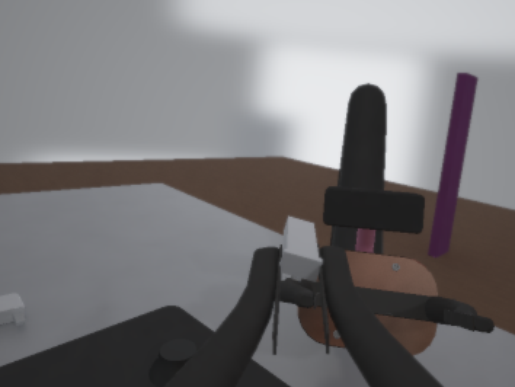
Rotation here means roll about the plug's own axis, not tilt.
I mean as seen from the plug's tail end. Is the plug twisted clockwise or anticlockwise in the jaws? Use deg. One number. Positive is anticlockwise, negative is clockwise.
-17.8
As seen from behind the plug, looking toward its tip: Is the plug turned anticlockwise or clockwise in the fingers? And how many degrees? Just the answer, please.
Clockwise, 17.8 degrees
